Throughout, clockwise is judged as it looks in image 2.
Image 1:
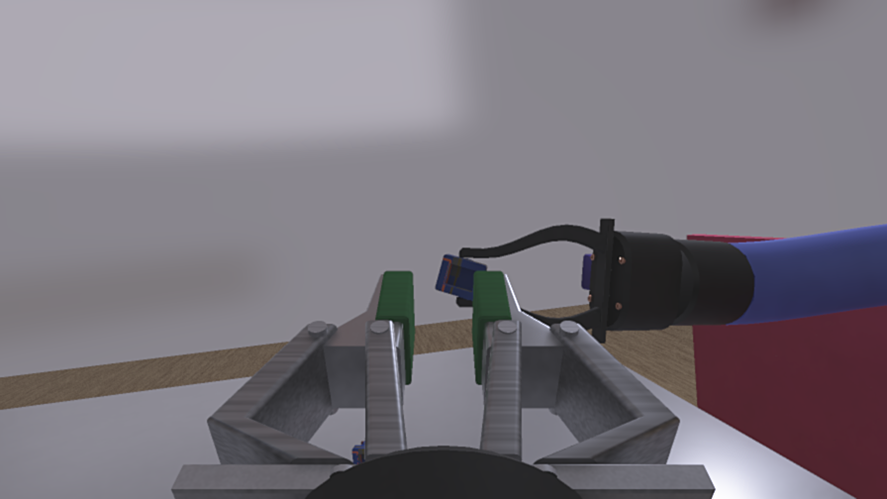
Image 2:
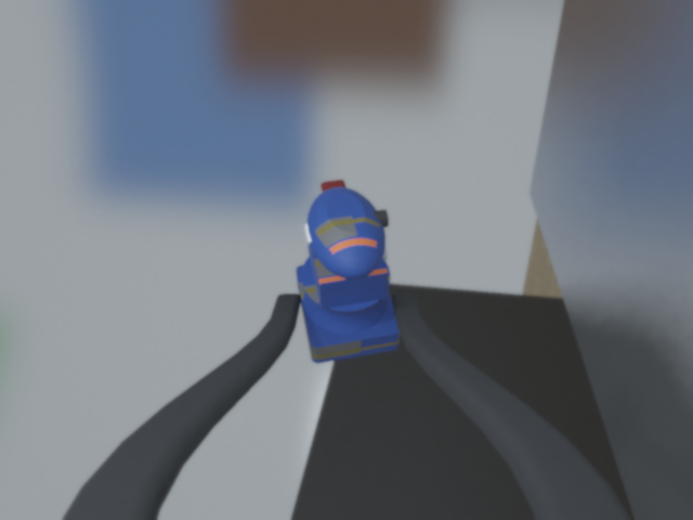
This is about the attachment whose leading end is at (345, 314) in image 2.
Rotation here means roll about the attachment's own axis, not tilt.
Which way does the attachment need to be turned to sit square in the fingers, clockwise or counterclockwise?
clockwise
